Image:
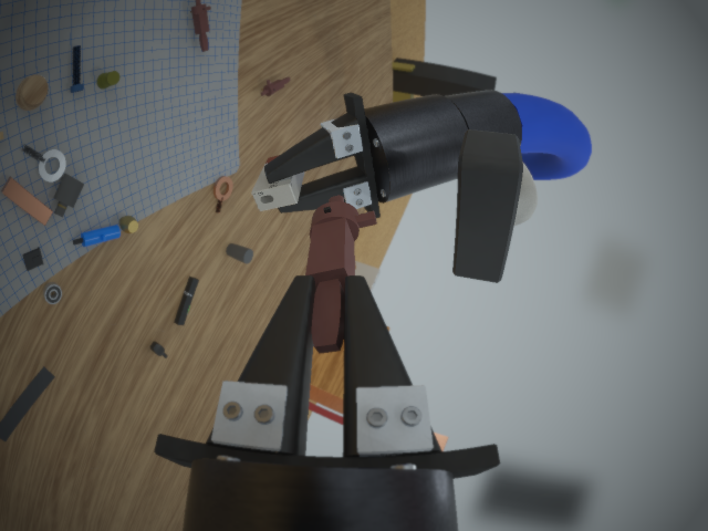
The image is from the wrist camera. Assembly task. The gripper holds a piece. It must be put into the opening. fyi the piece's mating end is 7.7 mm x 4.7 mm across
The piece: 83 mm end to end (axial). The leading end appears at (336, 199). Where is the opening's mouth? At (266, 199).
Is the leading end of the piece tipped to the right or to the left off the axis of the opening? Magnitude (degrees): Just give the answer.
1° right
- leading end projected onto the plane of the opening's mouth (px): (337, 180)
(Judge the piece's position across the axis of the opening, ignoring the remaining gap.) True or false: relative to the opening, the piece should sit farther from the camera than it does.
True
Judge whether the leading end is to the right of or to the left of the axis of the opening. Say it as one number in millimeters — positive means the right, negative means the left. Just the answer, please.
36.8
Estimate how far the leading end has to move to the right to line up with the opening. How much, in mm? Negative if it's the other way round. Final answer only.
-36.8
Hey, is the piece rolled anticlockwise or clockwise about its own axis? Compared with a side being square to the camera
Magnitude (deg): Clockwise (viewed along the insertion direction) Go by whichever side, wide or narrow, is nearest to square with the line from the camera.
21° anticlockwise
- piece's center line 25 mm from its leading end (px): (334, 230)
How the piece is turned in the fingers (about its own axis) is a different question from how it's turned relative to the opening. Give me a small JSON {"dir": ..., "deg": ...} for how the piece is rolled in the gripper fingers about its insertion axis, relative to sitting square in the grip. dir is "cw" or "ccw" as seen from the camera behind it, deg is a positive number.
{"dir": "ccw", "deg": 16}
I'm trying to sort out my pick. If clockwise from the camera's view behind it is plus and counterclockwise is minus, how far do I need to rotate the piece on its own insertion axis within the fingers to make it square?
16°
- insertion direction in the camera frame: [-0.02, -0.70, 0.71]
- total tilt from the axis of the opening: 1°
